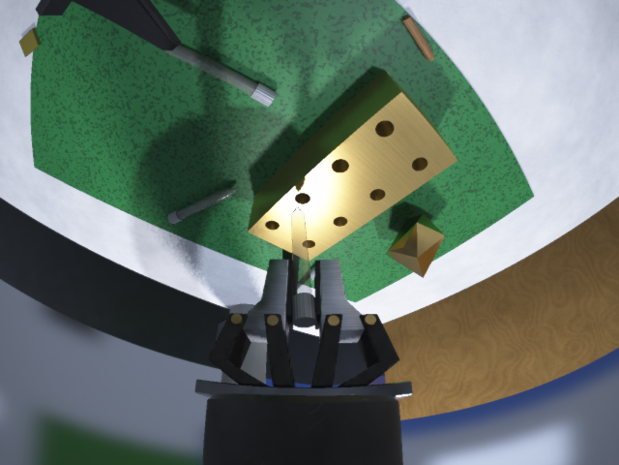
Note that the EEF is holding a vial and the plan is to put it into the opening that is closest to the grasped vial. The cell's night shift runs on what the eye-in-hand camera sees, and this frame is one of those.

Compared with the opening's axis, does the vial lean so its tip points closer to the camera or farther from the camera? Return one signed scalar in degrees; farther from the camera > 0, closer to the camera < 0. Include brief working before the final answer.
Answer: Tip at (297, 207)
50 mm back along its center line: (301, 272)
If it were straight, that would be at (294, 279)
The difference has a component of 6.4 px closer to the camera
At about 1.02 px/mm, that's 6.4 / 1.02 = 6.3 mm
Its rear end leans asin(6.3 / 50) = 7° that way, so its tip points farther from the camera
So: 7
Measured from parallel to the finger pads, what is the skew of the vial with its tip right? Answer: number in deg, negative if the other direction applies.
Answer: -4
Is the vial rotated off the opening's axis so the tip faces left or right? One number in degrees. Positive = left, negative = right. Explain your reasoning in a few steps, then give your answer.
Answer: Tip at (297, 207)
50 mm back along its center line: (301, 272)
If it were straight, that would be at (294, 279)
The difference has a component of 6.7 px right
At about 2.02 px/mm, that's 6.7 / 2.02 = 3.3 mm
Its rear end leans asin(3.3 / 50) = 4° that way, so its tip points left
So: 4
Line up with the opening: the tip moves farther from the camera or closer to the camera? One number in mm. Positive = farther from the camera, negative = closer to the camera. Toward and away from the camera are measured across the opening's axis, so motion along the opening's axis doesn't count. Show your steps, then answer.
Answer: Tip at (297, 207), opening at (302, 198)
Gap along the axis ≈ 7.7 mm
Pushed straight in, it lands at (297, 199)
Its miss has a component of 0.9 px farther from the camera
Scale that way ≈ 1.14 px/mm
Offset = 0.9 / 1.14 = 0.8 mm
So: -0.8
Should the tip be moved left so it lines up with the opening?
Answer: no
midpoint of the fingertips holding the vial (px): (304, 270)
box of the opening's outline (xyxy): [294, 192, 310, 204]
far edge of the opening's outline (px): (302, 204)
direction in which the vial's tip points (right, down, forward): [-0.07, -0.69, 0.72]
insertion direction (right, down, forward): [0.00, -0.78, 0.63]
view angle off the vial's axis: 38 degrees
